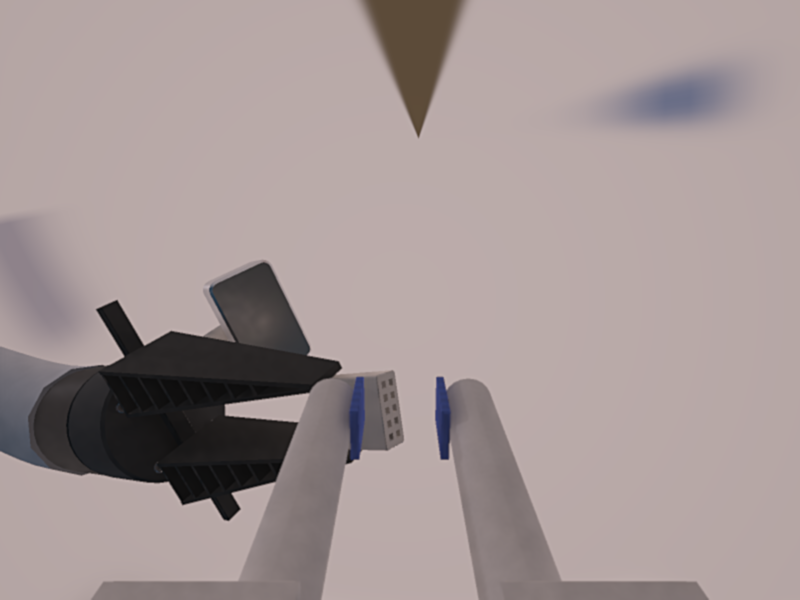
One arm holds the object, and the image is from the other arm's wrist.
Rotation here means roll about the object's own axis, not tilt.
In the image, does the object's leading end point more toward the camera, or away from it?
Toward
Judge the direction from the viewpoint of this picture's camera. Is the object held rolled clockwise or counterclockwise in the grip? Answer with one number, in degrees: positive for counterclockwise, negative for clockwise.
-22
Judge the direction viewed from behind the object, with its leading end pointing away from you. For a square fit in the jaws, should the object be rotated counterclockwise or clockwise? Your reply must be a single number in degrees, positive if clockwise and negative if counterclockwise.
22
